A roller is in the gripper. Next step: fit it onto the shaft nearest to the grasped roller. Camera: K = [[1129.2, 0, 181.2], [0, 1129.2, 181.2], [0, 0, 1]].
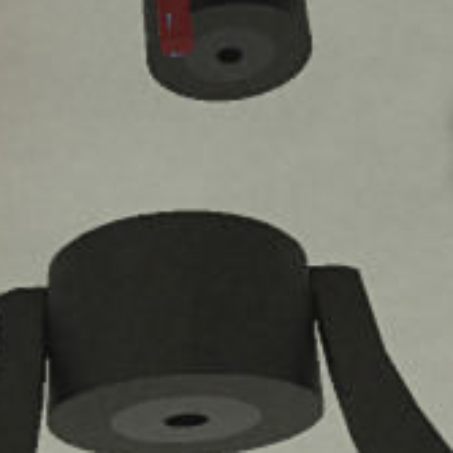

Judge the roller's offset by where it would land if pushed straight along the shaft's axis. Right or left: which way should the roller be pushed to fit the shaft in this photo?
It should be pushed to the right.
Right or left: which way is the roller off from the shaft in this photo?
It's off to the left.
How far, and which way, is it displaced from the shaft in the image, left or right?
2.5 mm left
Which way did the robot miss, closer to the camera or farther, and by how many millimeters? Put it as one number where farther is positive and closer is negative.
+7.3 mm
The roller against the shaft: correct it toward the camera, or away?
toward the camera
